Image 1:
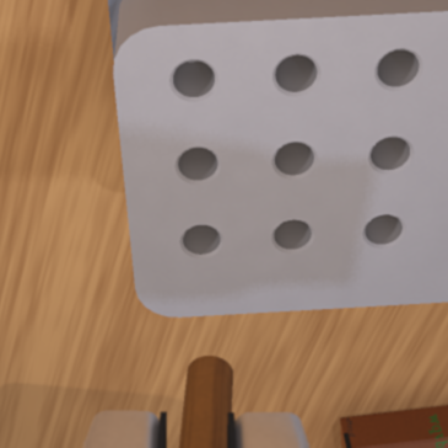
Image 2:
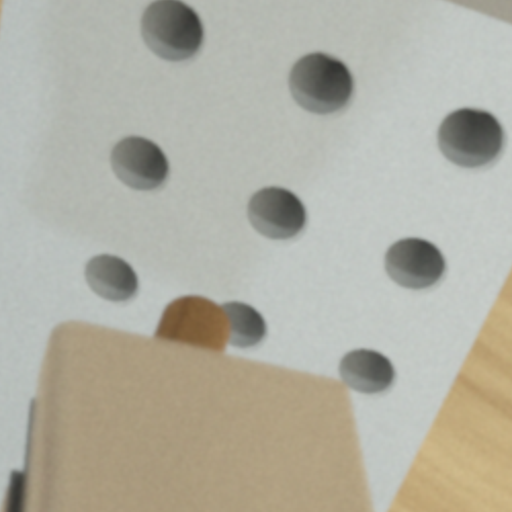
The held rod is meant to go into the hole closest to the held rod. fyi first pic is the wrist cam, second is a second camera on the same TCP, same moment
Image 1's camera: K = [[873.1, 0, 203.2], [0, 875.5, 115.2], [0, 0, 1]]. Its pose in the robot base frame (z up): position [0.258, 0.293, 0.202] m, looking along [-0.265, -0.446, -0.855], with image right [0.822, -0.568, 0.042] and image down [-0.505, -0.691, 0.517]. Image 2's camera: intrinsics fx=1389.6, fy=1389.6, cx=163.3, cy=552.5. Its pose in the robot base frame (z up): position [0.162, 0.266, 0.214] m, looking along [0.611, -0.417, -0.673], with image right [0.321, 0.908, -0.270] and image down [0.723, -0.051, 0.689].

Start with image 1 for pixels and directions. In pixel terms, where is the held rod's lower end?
[210, 373]
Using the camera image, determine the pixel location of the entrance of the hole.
[198, 165]
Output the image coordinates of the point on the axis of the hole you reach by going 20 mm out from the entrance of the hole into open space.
[203, 248]
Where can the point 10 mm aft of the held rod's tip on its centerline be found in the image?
[204, 440]
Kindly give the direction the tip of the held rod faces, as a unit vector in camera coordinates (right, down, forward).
[0.06, -0.47, 0.88]
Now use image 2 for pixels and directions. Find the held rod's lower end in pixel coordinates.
[195, 326]
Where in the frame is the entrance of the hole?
[319, 86]
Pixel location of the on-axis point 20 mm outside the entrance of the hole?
[273, 193]
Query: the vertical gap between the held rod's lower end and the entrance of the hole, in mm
40.9 mm
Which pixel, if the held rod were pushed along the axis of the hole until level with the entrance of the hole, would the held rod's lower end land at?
[303, 79]
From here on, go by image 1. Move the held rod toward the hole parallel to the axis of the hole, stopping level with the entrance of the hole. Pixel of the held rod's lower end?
[197, 174]
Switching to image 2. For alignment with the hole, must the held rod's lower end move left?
No
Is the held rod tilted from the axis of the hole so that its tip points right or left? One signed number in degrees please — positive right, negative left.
-2.7
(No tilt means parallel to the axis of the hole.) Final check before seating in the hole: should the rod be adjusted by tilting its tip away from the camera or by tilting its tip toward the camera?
It should be adjusted by tilting its tip 6.2° toward the camera.
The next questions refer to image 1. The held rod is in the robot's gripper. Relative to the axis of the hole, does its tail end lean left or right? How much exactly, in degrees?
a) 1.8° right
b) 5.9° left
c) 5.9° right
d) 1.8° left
b
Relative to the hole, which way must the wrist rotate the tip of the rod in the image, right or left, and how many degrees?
Left, 5.9 degrees
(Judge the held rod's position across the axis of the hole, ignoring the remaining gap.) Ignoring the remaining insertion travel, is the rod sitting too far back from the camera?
Yes.
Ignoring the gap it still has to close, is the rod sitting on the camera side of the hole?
No
